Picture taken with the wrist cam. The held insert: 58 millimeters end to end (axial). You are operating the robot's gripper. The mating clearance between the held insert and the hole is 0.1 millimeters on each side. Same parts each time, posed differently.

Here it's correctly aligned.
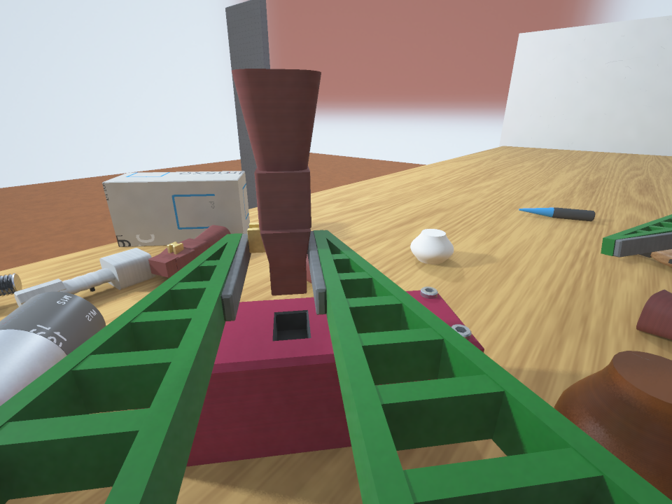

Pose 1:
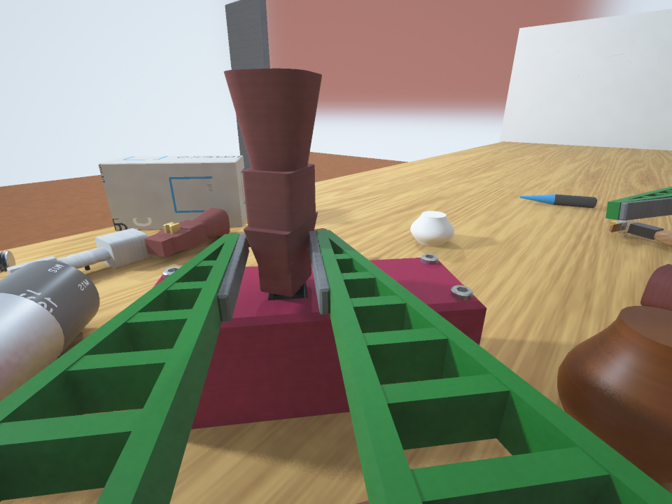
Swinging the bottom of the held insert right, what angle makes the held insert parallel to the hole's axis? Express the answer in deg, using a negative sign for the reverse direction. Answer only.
0
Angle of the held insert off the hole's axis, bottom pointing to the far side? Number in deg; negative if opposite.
0
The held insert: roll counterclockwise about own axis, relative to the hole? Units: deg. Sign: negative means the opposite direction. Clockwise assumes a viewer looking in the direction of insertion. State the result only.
-26
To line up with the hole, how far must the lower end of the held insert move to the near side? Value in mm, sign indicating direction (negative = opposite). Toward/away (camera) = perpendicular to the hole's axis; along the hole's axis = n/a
-2
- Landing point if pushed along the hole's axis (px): (287, 289)

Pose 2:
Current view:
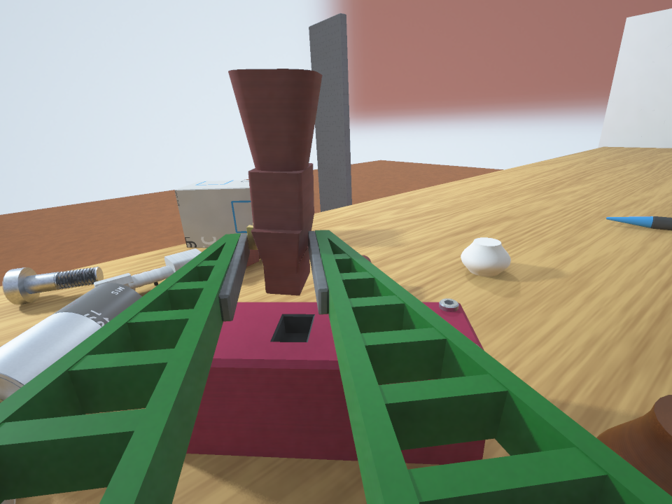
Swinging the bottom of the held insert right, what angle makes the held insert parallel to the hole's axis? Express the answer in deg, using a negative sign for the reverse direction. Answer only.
3
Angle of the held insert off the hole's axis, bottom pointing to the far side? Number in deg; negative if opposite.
2
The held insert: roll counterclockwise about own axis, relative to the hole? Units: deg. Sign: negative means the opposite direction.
-2
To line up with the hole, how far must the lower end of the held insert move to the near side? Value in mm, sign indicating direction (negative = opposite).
0
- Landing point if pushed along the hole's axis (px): (293, 327)

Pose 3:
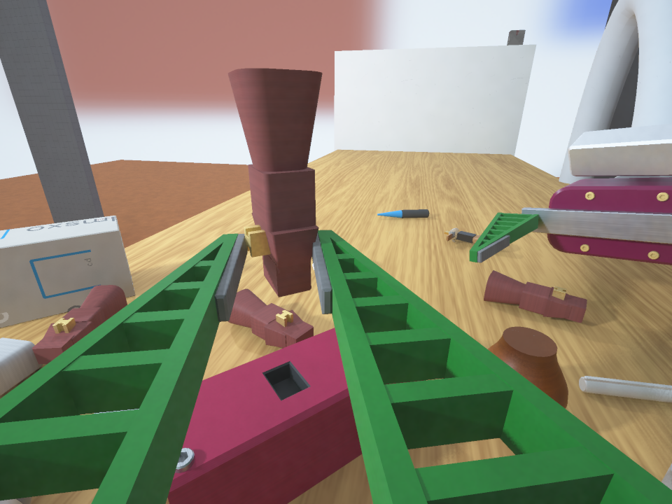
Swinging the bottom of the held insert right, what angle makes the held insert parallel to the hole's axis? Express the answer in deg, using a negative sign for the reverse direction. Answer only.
0
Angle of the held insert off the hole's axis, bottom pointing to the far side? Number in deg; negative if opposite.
0
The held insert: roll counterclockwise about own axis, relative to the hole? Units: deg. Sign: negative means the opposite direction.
-8
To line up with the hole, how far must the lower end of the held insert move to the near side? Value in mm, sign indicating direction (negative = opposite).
-4
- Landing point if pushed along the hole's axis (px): (293, 387)

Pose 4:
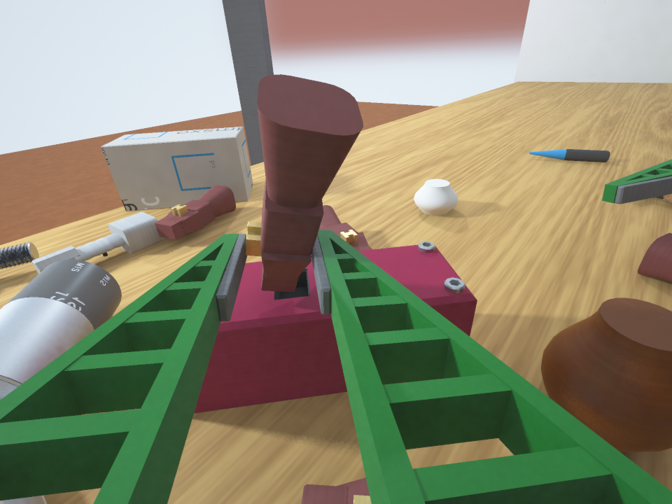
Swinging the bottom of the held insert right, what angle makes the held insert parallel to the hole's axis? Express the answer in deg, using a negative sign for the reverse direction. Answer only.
12
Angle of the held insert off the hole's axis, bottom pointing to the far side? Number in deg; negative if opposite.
22
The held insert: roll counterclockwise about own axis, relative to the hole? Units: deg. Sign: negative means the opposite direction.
1
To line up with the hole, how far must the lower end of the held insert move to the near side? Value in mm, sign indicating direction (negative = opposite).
-2
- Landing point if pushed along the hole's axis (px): (280, 288)
